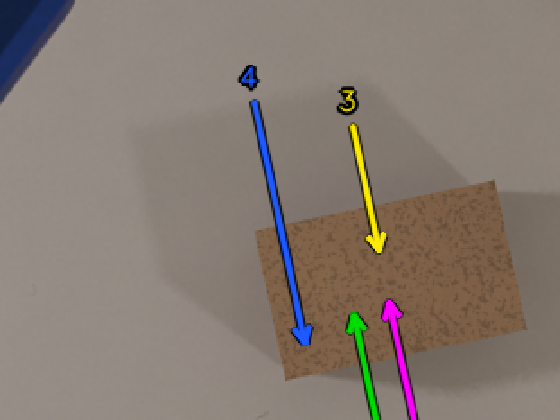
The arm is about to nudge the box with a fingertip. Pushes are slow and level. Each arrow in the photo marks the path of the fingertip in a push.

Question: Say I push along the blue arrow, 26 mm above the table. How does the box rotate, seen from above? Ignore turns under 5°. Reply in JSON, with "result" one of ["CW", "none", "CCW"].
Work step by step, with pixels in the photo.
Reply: The push goes from [254, 102] to [304, 342].
In the photo, it goes mostly down.
The center of mass is at [386, 280].
The push's line passes left of the center of mass.
Pushing down, left of the center of mass, turns it counterclockwise.
Answer: {"result": "CCW"}
